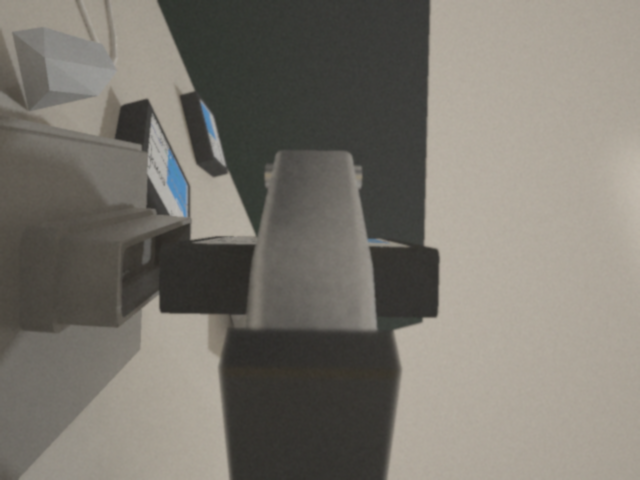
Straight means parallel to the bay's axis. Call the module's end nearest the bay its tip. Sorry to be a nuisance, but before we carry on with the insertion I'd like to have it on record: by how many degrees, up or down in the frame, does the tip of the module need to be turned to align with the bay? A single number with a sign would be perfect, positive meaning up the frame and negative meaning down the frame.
+3.0°
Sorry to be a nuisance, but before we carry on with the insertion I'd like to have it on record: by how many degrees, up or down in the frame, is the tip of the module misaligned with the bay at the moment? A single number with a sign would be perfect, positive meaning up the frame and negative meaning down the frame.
-3.0°
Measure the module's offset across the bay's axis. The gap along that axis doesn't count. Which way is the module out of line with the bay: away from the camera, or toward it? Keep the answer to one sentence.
It is out of line toward the camera.
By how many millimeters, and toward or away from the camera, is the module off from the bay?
2 mm toward the camera.
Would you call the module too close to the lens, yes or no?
Yes
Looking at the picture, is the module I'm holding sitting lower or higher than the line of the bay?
lower
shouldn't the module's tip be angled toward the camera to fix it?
yes
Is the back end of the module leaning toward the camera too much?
Yes
